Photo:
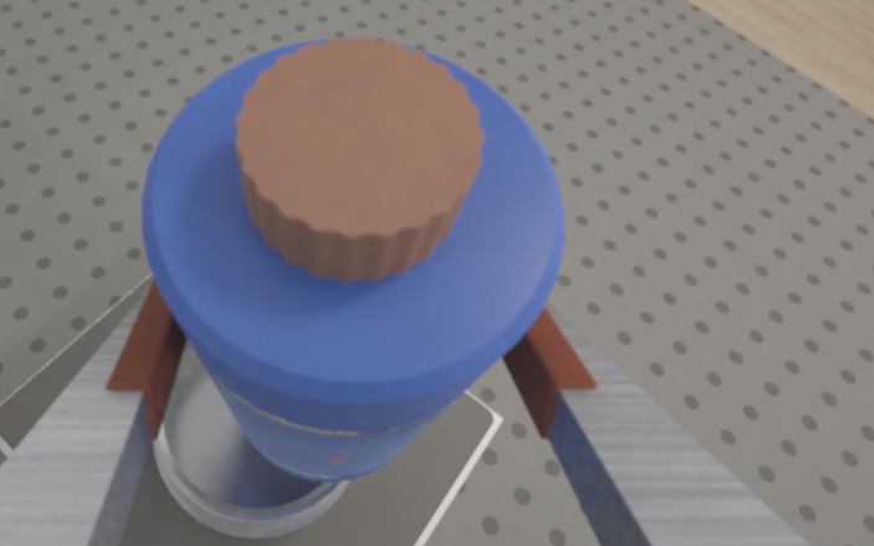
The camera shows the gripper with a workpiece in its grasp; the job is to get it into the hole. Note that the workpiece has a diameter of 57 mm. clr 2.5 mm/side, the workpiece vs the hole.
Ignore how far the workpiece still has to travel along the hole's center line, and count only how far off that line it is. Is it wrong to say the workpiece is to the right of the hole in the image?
No

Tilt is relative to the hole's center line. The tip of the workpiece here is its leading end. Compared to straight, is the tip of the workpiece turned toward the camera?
No

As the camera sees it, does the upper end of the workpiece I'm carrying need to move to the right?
Yes

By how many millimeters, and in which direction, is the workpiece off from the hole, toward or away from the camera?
5.5 mm away from the camera

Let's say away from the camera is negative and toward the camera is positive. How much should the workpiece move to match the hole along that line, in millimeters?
+5.5 mm

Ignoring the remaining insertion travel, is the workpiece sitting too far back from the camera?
Yes.
